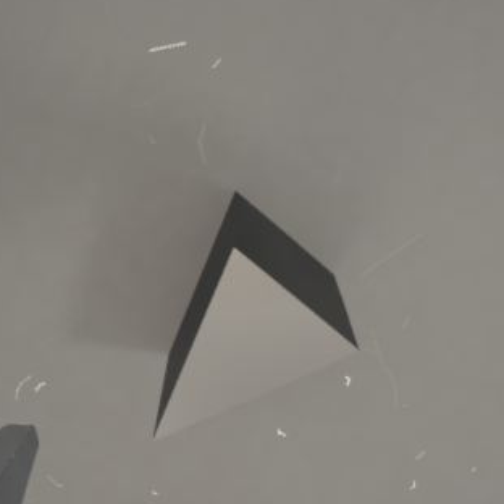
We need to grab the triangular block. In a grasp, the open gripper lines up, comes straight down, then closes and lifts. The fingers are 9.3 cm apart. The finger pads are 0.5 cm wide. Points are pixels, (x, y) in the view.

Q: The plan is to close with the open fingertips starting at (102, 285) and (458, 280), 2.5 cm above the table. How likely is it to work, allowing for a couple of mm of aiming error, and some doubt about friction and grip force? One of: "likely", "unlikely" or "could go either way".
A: could go either way
